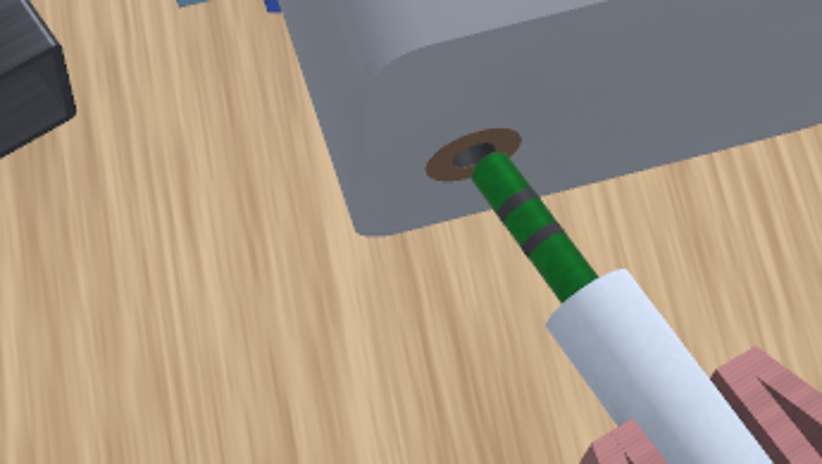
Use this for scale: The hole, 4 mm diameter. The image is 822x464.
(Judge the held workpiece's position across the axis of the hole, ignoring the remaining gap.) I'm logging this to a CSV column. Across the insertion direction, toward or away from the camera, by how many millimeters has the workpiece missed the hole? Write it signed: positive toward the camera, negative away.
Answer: 9.5
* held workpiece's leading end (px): (485, 162)
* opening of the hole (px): (473, 155)
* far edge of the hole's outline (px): (476, 163)
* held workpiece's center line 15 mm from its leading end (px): (594, 309)
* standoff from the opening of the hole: 5.4 mm
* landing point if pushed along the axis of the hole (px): (464, 105)
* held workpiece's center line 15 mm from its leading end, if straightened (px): (548, 328)
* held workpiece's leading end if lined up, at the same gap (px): (493, 208)
